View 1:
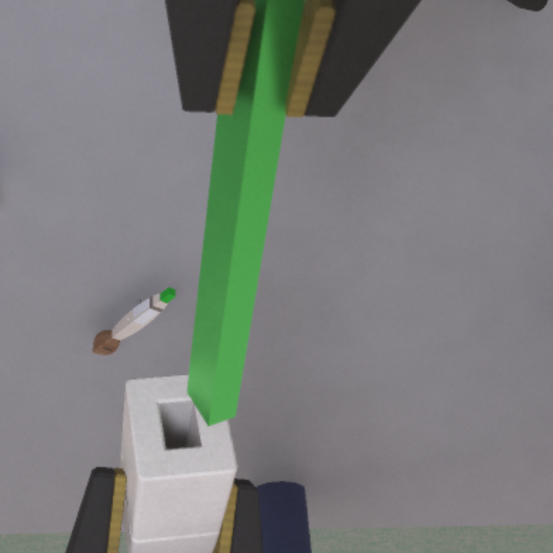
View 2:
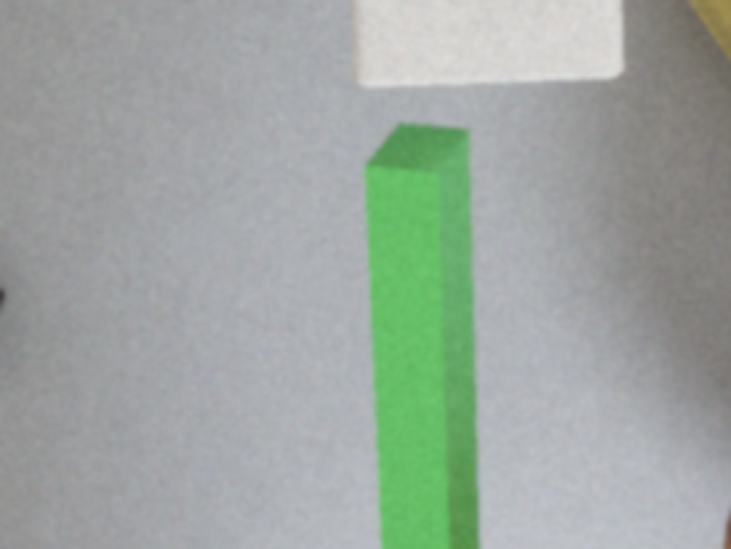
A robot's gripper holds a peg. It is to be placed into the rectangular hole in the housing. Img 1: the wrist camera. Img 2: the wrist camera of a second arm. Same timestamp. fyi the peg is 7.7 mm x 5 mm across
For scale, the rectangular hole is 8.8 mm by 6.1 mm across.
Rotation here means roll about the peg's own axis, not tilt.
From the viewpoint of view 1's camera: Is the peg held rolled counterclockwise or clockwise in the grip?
Counterclockwise

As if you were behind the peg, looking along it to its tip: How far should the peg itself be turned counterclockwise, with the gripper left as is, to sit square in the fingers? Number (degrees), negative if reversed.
-24

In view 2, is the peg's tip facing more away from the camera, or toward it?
Toward

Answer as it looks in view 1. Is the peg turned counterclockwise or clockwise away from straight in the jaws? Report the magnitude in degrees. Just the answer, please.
Counterclockwise, 24 degrees

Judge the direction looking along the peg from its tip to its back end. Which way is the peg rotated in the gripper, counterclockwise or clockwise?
Clockwise
